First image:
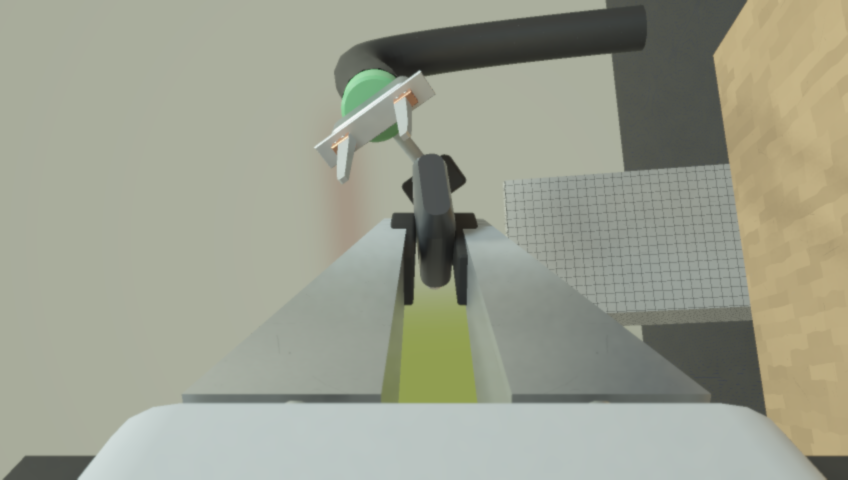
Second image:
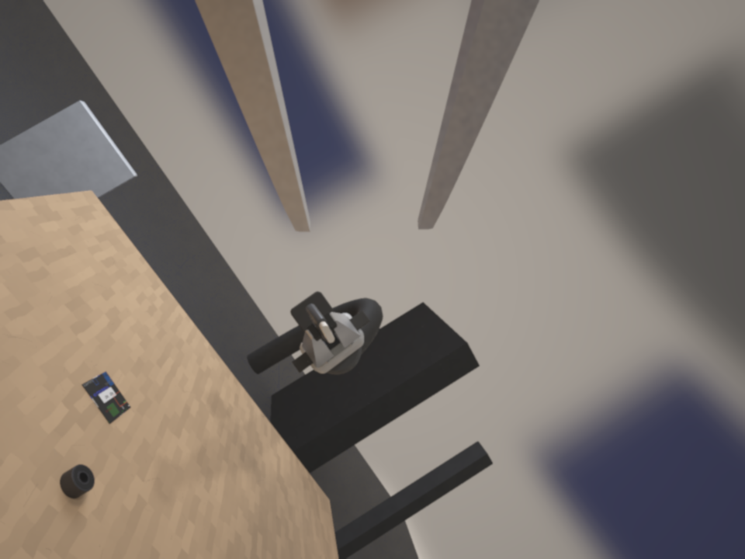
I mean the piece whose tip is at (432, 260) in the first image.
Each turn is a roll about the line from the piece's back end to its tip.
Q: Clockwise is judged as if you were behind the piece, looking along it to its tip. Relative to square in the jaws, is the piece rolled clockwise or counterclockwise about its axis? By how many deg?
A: Counterclockwise, 6°
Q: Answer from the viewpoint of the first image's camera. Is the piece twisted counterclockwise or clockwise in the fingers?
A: Counterclockwise
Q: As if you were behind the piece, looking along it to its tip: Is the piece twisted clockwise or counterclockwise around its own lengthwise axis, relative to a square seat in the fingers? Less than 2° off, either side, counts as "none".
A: Counterclockwise
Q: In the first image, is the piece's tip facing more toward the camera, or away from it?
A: Away
